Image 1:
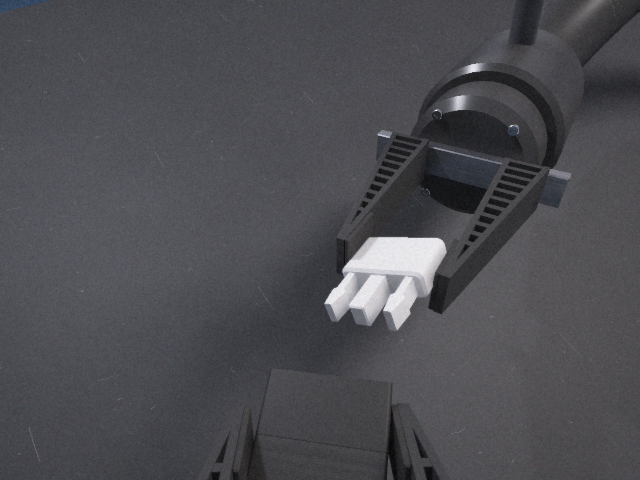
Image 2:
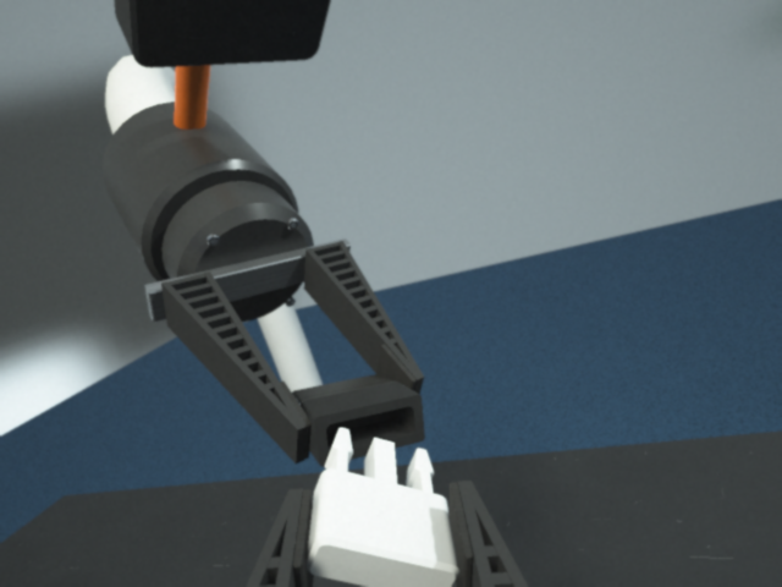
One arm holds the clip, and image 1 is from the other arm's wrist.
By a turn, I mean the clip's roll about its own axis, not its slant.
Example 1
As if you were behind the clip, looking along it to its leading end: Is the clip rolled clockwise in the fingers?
yes

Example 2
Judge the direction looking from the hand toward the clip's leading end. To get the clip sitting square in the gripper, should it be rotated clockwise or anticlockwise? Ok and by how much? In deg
21° anticlockwise

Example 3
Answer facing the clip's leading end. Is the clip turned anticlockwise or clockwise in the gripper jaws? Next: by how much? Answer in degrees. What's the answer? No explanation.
21° anticlockwise

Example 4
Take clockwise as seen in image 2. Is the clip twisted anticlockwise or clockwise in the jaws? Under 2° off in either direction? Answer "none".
clockwise

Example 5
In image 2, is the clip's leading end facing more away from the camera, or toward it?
away

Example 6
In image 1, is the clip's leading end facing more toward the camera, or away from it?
toward
